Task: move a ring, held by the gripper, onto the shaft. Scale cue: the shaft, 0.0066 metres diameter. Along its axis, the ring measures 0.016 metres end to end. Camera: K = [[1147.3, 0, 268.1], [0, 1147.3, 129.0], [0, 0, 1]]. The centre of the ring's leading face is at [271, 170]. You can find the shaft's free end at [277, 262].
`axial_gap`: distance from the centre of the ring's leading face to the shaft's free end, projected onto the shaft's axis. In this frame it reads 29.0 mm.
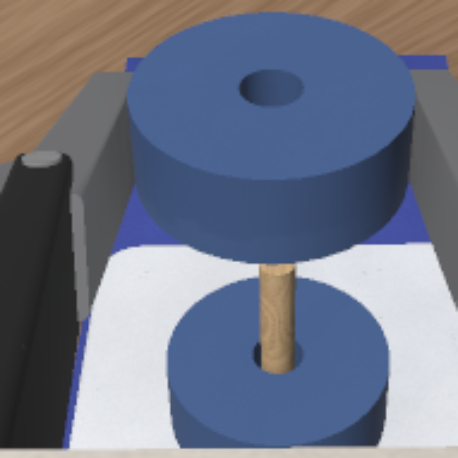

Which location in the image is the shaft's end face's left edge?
[259, 262]
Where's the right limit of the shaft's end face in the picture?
[295, 262]
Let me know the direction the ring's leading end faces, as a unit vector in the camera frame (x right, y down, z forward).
[0.01, 0.79, 0.61]
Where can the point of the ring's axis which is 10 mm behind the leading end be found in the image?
[271, 120]
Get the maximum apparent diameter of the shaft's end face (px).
36
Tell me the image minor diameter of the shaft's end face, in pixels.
25
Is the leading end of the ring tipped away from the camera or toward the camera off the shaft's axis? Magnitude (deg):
0°
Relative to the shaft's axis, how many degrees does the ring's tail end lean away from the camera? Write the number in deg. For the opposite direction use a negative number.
0
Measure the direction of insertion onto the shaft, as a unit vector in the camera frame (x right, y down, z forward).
[0.01, 0.80, 0.60]
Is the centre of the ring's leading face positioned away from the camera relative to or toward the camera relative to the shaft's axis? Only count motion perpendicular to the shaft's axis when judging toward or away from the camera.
toward
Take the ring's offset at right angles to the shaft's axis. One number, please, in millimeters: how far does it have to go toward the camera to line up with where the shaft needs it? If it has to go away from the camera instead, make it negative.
-9.2 mm
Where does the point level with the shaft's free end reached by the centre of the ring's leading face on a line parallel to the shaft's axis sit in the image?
[273, 299]
